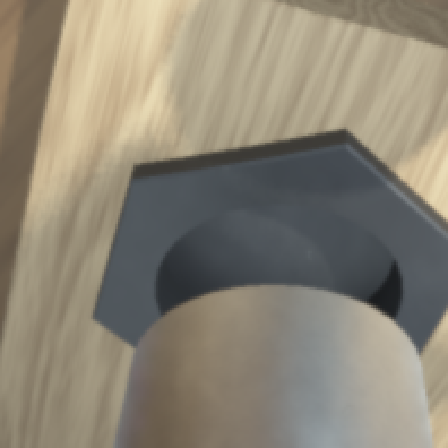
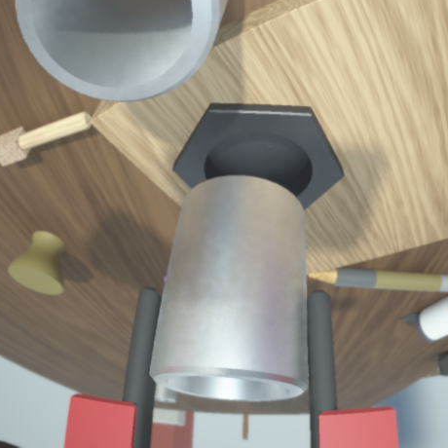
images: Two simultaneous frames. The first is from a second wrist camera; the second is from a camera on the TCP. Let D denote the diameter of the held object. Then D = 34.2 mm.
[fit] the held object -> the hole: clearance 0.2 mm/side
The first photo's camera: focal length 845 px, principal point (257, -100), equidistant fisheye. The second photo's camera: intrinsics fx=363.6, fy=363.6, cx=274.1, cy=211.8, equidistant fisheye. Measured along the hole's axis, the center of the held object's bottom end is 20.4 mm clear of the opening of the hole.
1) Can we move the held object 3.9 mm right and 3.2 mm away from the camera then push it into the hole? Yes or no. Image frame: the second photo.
Yes. It's already straight, so go ahead.

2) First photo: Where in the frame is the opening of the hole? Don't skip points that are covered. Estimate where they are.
(278, 298)

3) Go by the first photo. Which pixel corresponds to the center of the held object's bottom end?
(275, 387)

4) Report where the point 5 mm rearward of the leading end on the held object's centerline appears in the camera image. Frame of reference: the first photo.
(274, 418)

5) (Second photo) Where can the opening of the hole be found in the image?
(258, 173)

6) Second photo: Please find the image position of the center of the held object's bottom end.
(242, 218)

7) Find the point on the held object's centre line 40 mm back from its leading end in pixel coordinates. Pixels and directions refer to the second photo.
(229, 362)

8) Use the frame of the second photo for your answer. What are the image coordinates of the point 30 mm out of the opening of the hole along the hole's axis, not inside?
(255, 255)

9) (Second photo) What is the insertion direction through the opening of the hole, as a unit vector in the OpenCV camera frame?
[0.00, -0.80, 0.61]

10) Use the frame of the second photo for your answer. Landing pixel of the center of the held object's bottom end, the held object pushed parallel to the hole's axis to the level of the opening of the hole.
(246, 165)

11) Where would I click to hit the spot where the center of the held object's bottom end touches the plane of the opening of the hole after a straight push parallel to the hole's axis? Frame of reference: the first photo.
(277, 273)
